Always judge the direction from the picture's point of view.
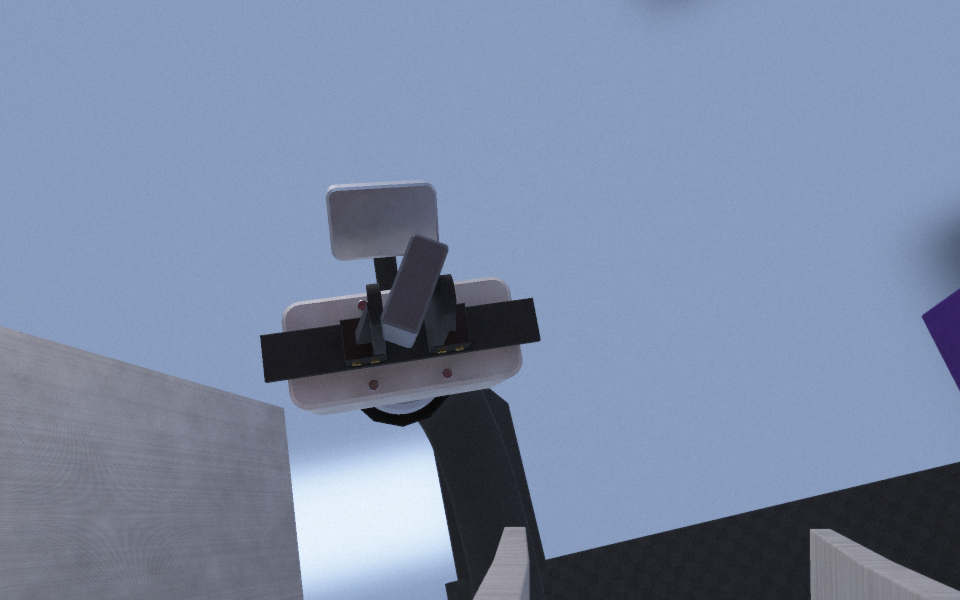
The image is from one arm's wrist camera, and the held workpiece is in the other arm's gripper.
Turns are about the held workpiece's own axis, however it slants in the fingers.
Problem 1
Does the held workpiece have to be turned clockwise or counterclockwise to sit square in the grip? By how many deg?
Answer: counterclockwise, 28 degrees
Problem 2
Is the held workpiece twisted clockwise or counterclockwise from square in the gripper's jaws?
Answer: clockwise
